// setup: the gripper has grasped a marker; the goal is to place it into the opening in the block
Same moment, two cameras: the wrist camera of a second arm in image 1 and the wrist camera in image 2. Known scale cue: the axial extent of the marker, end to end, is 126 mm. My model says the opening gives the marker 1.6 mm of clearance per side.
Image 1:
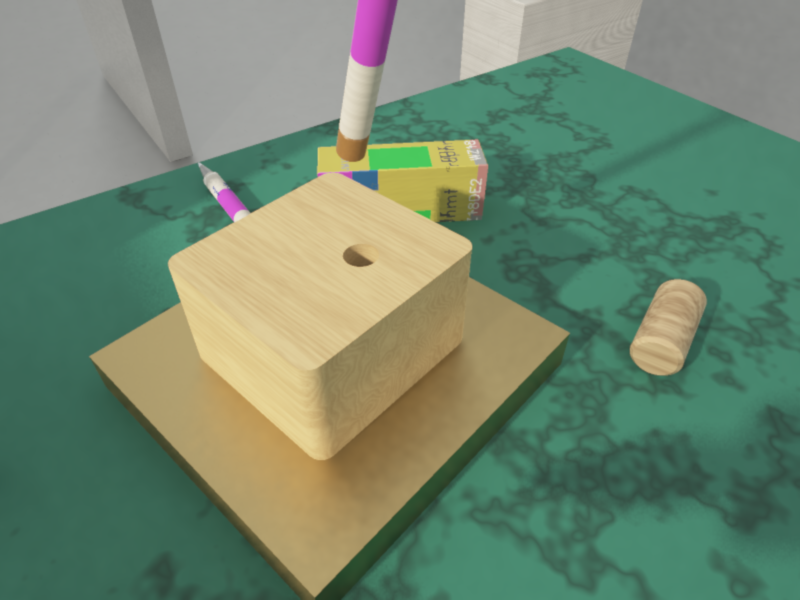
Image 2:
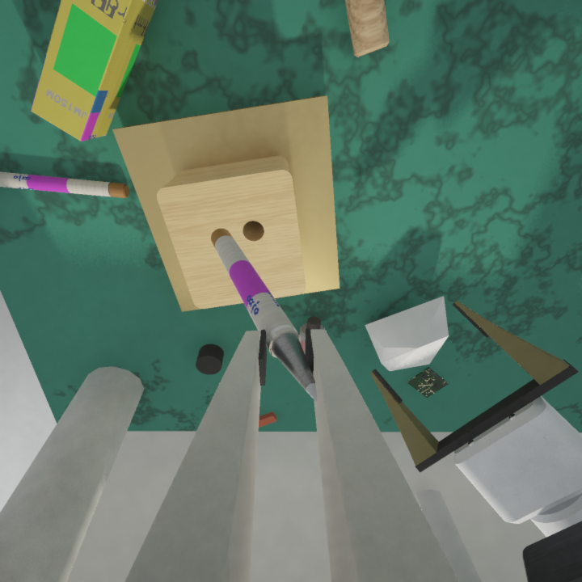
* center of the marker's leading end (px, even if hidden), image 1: (350, 152)
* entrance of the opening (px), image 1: (360, 255)
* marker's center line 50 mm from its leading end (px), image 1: (370, 39)
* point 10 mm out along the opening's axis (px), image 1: (359, 235)
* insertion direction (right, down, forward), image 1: [0.01, 0.72, 0.69]
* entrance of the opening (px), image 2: (253, 231)
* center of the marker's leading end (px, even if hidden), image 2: (220, 237)
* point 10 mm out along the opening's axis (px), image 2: (252, 236)
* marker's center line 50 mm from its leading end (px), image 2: (244, 276)
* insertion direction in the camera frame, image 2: [-0.06, -0.52, 0.85]
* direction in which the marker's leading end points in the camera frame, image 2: [-0.39, -0.49, 0.78]
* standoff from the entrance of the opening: 35 mm
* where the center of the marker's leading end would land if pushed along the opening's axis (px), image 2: (226, 217)
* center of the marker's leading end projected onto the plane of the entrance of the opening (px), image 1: (355, 226)

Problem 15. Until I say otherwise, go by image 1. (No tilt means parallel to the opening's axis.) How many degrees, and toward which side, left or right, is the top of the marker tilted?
10 degrees, right

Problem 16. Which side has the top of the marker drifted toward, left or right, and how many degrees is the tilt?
Right, 10°

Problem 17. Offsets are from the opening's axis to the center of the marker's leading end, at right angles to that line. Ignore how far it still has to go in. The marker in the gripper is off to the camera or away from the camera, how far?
Away from the camera, 20 mm.

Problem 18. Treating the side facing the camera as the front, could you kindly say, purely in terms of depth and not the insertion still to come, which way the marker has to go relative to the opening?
Toward the front

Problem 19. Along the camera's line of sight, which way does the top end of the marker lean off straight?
Toward the camera

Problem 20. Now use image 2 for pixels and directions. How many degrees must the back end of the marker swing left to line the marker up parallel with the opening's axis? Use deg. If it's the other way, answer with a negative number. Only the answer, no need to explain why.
19

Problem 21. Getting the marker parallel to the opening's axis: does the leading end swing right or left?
right
